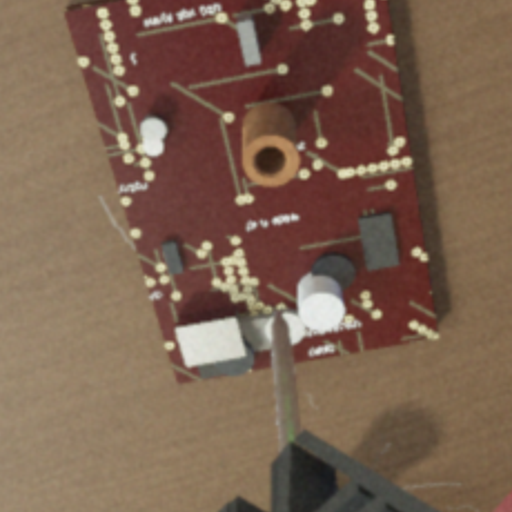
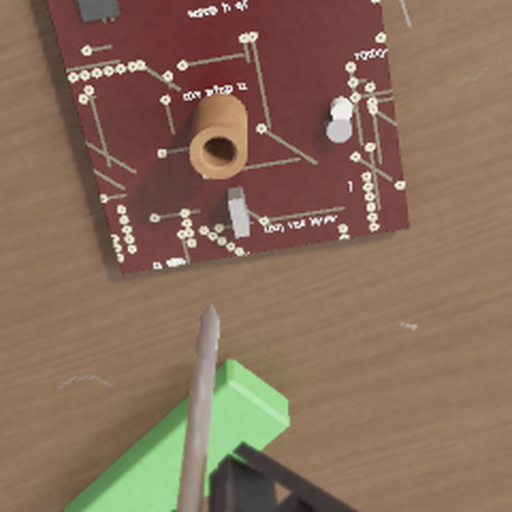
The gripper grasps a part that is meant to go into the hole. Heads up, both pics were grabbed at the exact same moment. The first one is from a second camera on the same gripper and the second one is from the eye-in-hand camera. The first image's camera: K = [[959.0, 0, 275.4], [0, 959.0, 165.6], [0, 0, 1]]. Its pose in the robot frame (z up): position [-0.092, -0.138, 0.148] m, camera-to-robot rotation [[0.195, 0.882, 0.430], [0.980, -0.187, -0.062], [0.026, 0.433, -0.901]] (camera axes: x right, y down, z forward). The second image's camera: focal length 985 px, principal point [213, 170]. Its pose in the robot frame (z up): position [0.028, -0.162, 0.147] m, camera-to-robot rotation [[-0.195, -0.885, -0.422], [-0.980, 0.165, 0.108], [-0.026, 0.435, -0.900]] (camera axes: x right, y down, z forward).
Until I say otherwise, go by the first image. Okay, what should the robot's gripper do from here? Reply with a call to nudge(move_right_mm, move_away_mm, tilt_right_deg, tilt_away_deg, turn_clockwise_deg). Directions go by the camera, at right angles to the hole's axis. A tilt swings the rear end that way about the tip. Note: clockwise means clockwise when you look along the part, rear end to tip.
nudge(0.0, 0.1, -2, -1, 0)
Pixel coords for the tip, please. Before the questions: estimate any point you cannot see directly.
[278, 310]
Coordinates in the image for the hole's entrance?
[270, 161]
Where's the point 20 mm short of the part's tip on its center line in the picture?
[290, 433]
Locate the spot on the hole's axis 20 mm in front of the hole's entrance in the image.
[274, 226]
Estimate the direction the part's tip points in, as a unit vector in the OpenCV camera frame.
[-0.05, -0.45, 0.89]
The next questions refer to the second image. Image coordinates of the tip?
[210, 304]
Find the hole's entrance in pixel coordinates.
[218, 153]
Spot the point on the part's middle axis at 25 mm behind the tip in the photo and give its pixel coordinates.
[194, 459]
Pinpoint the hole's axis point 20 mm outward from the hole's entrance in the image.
[215, 218]
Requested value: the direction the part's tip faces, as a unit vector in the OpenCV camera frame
[0.05, -0.41, 0.91]
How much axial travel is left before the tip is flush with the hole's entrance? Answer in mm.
40 mm
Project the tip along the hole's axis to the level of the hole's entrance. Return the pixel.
[218, 153]
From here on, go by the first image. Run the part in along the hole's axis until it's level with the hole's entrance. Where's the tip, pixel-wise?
[270, 160]
